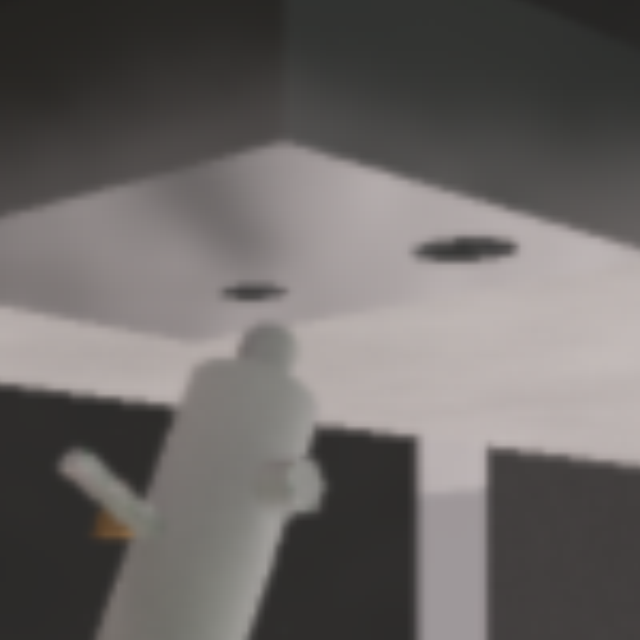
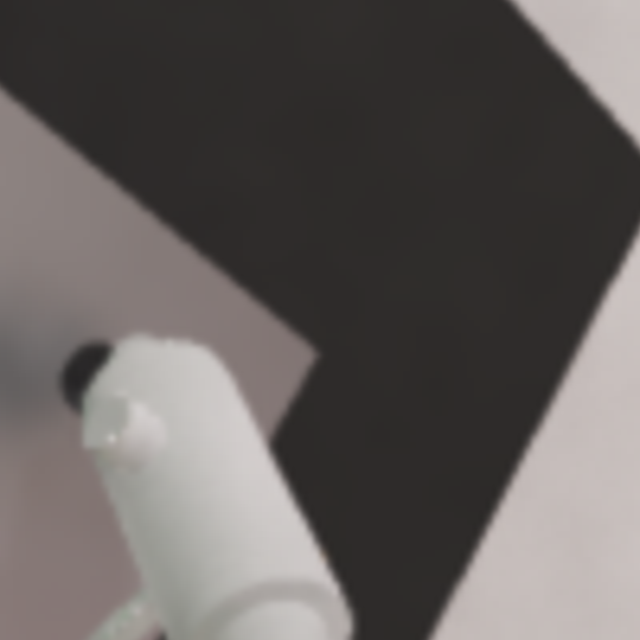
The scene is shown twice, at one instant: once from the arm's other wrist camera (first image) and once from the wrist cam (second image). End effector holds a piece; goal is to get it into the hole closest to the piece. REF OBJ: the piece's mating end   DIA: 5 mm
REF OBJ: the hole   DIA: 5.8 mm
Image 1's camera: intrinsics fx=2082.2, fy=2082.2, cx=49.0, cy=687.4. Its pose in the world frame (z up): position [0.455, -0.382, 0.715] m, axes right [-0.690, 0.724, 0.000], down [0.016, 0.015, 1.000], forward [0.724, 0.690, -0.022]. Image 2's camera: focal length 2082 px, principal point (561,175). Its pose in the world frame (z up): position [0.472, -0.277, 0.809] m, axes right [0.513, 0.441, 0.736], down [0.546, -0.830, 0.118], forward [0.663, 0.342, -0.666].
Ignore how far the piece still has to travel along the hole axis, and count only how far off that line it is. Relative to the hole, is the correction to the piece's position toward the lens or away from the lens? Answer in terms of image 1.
Toward the lens

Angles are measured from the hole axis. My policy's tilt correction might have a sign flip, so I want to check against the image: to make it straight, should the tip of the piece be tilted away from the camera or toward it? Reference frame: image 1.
The tip should be tilted toward the camera.

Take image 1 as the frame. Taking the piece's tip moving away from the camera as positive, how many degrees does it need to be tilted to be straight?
-25°

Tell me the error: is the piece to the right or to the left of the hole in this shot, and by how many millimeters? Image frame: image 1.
To the right, 1.6 millimeters

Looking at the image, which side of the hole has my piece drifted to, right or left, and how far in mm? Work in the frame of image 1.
Right, 1.6 mm
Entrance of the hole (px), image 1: (254,292)
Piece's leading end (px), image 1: (273,337)
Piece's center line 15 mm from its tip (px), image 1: (223,486)
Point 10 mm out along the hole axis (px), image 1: (254,412)
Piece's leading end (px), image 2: (136,358)
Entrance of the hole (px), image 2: (92,378)
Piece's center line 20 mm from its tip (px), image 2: (208,516)
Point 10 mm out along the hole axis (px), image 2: (172,403)
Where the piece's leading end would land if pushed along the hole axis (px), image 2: (109,350)
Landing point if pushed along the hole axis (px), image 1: (273,297)
